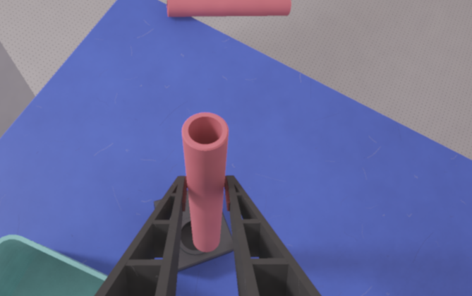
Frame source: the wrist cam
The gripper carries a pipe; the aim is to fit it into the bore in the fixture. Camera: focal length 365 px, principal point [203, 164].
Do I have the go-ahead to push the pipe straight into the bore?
Not yet. Swing the pipe's rear end 6° right and 11° down in the image, pivoting on its lower end. Shift the pipe 5.8 mm left and 5.7 mm up in the image. Then guide it straight in.
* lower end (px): [206, 238]
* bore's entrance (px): [195, 235]
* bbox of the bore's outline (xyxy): [180, 220, 210, 250]
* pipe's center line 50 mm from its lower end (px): [206, 208]
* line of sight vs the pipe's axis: 19°
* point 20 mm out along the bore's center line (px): [197, 230]
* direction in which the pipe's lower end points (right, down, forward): [0.01, 0.51, 0.86]
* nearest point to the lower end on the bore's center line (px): [197, 230]
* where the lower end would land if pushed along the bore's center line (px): [203, 243]
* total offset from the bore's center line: 8.1 mm
